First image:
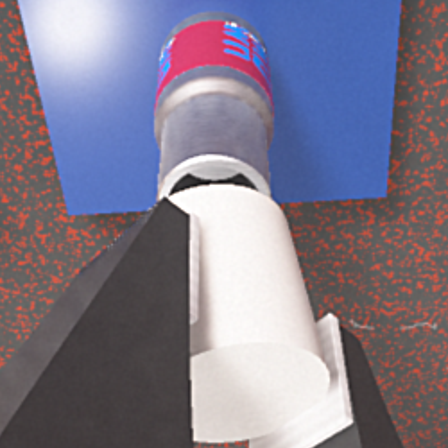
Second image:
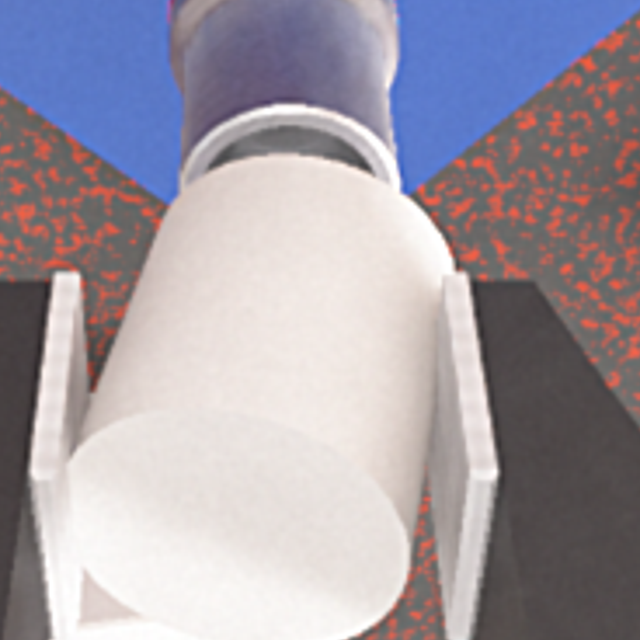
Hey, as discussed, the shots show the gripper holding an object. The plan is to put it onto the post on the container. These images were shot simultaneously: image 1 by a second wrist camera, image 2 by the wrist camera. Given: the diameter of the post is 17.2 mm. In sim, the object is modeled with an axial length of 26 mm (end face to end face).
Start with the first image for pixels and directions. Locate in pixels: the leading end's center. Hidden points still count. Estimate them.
(209, 241)

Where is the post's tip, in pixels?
(214, 205)

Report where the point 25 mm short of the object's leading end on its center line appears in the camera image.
(238, 391)

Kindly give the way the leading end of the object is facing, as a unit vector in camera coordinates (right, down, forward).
[-0.15, -0.76, 0.64]

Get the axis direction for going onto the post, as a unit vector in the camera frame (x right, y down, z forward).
[0.00, -0.66, 0.75]

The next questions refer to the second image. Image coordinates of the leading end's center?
(303, 276)

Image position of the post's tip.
(288, 199)

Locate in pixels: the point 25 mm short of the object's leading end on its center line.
(233, 528)

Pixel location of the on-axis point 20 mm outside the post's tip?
(295, 377)

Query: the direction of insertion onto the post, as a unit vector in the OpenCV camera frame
[0.00, -0.66, 0.75]

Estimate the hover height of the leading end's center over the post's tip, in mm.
9.2 mm

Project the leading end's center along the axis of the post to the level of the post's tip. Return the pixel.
(300, 199)

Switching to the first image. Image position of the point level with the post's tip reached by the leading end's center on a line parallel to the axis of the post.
(209, 201)

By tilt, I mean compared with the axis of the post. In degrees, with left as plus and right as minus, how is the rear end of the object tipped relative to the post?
-8°

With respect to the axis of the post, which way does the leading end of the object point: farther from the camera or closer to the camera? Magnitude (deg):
Closer, 8 degrees

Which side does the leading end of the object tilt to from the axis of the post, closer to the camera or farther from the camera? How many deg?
Closer, 8 degrees

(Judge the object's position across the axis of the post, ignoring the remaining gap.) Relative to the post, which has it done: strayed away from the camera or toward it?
toward

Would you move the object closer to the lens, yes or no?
No
